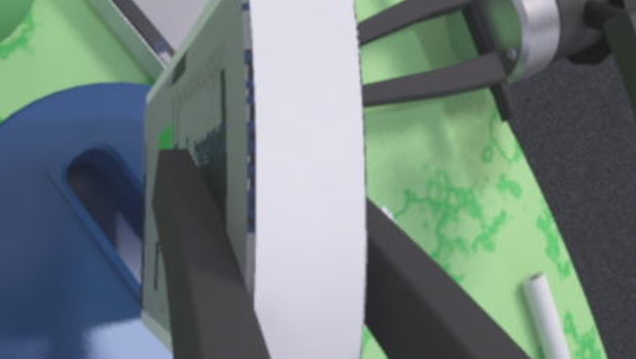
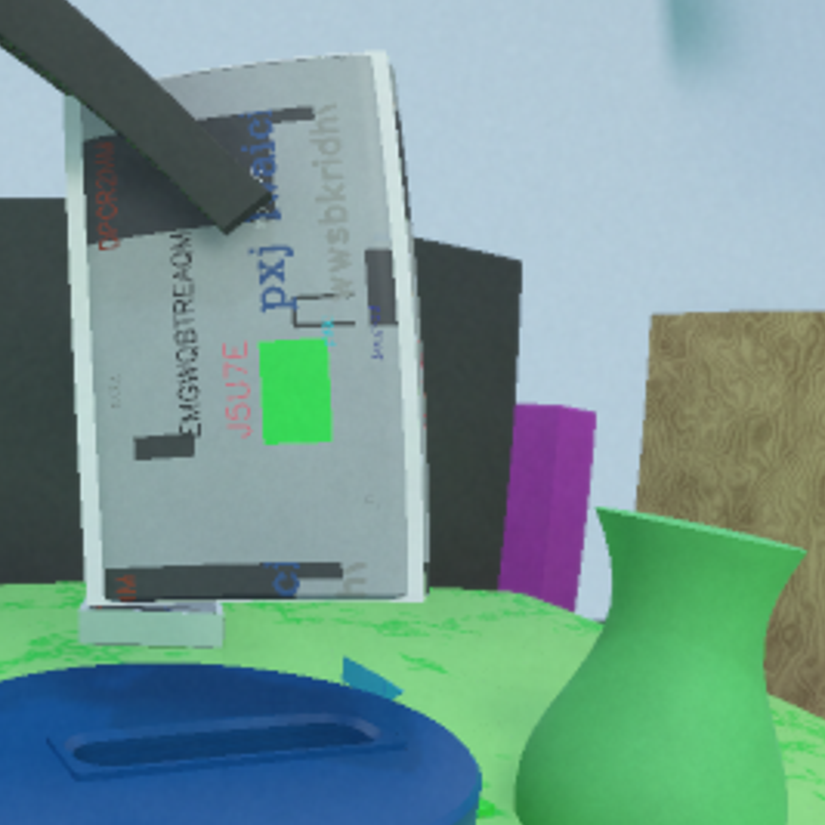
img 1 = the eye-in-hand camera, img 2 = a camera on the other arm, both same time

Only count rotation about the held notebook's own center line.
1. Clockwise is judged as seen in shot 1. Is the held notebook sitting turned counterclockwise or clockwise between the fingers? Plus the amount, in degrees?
clockwise, 3°
